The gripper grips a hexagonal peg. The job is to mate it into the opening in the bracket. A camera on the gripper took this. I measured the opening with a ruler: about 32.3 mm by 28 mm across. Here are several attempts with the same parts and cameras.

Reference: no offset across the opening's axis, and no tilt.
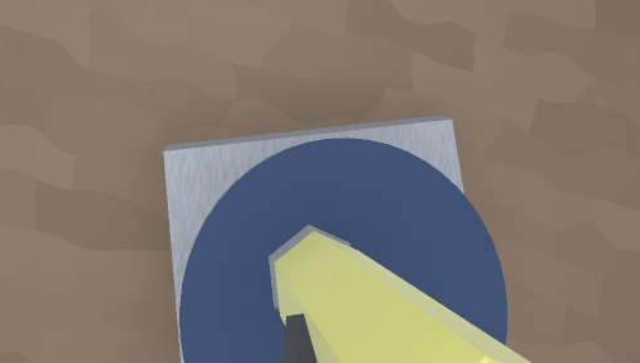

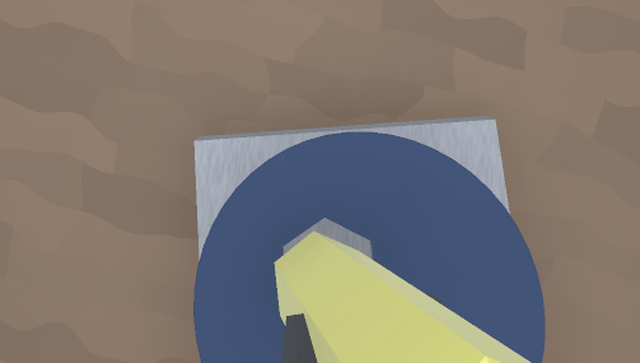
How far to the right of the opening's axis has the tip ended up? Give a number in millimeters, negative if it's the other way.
-3.4

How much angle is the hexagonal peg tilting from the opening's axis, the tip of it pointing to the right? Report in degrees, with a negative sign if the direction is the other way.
-11.0

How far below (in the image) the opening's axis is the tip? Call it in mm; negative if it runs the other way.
+2.5
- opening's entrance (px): (329, 271)
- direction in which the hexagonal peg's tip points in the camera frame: [-0.11, 0.16, 0.98]

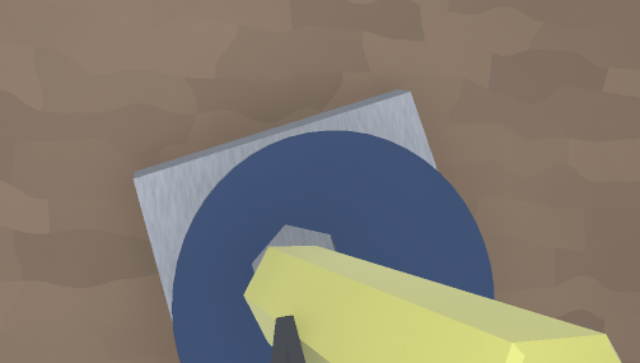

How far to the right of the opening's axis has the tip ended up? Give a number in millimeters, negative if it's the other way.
-4.7

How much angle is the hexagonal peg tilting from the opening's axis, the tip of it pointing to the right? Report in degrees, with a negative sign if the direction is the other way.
-10.2

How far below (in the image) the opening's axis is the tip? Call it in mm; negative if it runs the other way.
+2.7
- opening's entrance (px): (300, 274)
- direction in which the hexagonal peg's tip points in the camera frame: [-0.29, 0.21, 0.93]

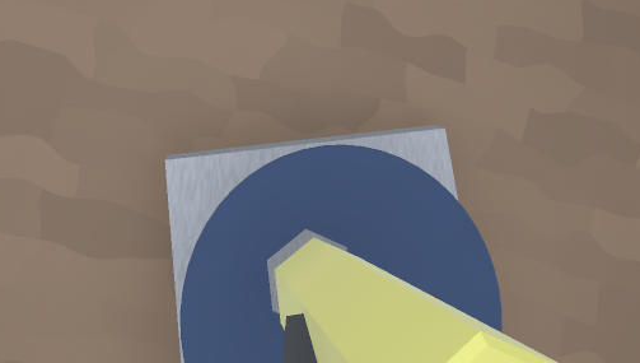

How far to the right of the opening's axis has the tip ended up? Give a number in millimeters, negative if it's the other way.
+0.1

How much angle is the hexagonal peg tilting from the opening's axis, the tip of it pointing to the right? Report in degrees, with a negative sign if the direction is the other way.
-0.1

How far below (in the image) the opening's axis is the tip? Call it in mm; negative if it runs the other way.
+0.4
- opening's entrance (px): (312, 280)
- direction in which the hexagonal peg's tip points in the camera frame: [-0.11, 0.21, 0.97]

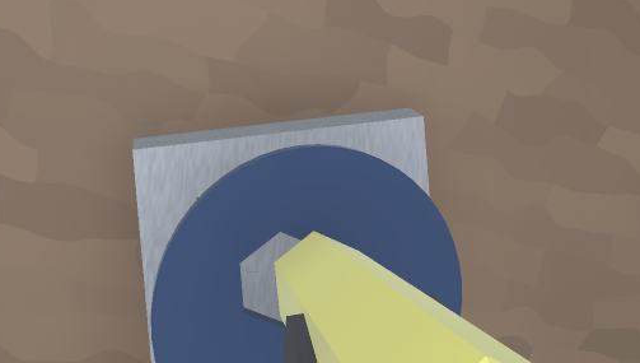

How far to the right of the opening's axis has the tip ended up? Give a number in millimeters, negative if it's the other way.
+8.0

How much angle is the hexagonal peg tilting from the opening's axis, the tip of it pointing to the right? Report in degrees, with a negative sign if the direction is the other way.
+4.6

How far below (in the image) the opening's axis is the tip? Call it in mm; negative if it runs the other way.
-4.1
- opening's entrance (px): (284, 280)
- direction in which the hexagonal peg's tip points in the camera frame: [-0.11, 0.16, 0.98]

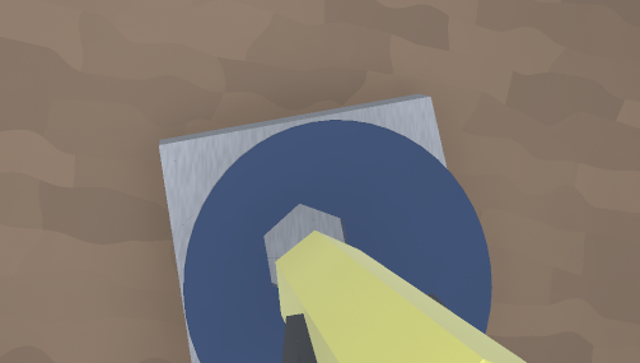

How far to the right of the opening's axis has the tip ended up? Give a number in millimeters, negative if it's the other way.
+0.2

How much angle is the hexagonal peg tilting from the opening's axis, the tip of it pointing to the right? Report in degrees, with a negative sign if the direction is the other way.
+0.4

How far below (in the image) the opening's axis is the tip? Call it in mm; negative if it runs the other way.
+5.5
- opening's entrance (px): (308, 252)
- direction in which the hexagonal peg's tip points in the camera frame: [-0.11, 0.16, 0.98]
